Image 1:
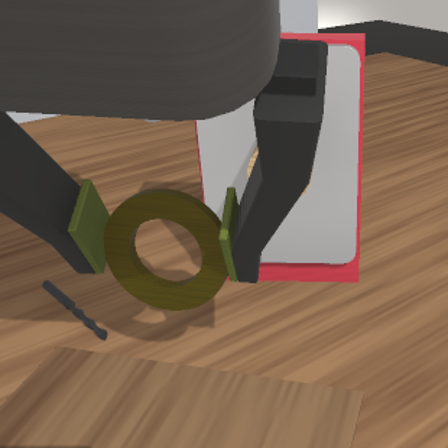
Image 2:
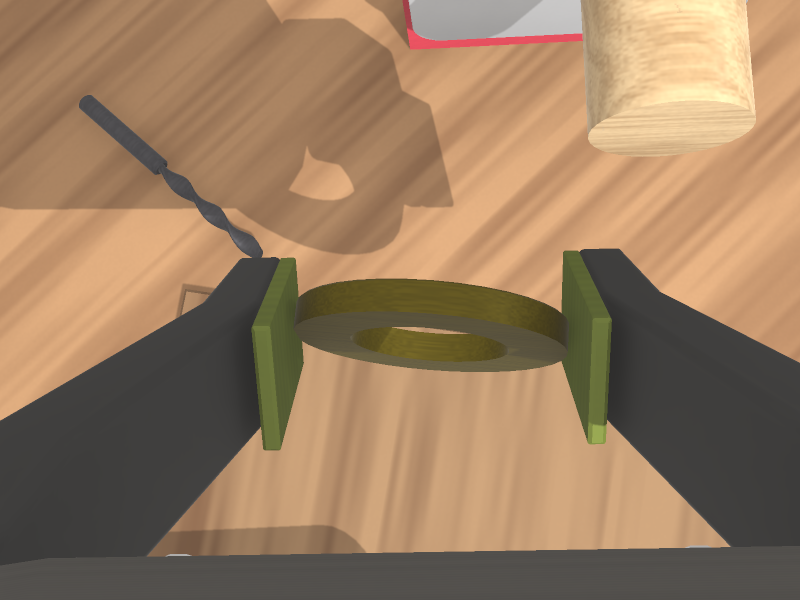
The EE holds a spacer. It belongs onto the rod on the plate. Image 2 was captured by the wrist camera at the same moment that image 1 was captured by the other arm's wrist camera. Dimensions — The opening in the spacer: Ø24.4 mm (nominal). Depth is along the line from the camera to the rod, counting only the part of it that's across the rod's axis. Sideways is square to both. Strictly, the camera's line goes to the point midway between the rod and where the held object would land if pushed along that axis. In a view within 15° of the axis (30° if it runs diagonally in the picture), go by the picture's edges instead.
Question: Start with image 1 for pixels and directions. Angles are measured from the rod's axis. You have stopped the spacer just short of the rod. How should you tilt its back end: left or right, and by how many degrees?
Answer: Right, 7°
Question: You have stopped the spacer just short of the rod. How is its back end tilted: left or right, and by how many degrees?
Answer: Left, 7°
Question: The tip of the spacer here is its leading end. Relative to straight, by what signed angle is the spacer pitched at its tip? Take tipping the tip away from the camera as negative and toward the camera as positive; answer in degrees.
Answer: -2°
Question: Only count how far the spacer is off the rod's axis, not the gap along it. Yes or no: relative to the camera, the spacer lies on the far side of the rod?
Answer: Yes
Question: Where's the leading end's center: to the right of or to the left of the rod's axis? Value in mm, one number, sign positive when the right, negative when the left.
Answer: -24.0
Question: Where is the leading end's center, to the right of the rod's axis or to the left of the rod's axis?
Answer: left
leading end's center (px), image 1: [170, 248]
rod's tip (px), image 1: [279, 174]
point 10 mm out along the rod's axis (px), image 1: [276, 185]
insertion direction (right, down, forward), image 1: [0.03, -0.47, 0.88]
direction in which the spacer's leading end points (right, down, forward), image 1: [0.13, -0.39, 0.91]
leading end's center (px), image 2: [431, 316]
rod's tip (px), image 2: [670, 130]
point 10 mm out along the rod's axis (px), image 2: [675, 200]
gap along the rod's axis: 22.1 mm
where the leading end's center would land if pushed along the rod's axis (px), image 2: [428, 178]
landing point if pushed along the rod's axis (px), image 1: [186, 217]
